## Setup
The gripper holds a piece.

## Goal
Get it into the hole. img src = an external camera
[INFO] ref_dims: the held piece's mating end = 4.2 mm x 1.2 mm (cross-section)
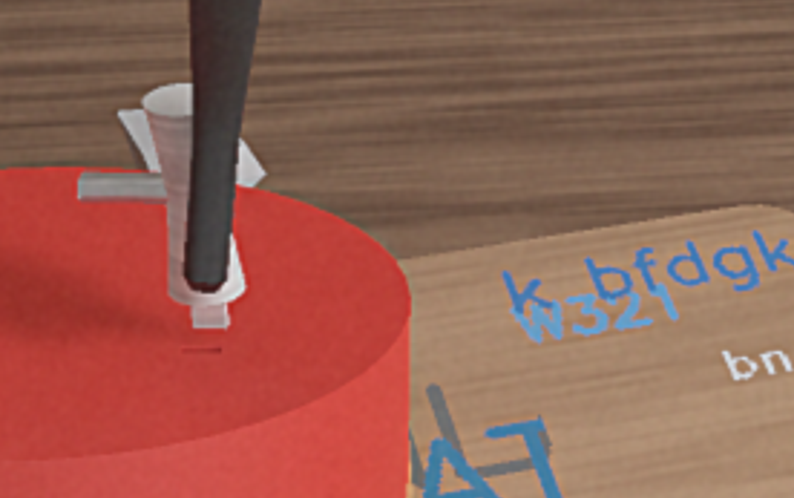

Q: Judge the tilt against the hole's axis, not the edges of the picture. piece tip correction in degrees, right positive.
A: -5

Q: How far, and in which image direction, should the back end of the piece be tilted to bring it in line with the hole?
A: 5° to the right

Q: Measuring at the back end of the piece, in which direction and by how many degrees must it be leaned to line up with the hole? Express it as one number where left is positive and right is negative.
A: -5°

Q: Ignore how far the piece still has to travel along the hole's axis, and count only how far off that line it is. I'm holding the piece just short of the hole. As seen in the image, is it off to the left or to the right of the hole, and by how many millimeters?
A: To the right, 1.3 mm

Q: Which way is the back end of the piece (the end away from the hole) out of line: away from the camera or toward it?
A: Toward it

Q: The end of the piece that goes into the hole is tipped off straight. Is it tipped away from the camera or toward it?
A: away

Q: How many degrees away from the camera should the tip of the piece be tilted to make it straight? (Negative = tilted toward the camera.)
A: -6°

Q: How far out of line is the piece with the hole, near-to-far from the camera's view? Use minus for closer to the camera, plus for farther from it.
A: +2.6 mm

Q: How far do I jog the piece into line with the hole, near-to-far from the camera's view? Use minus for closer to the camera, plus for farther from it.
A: -2.6 mm
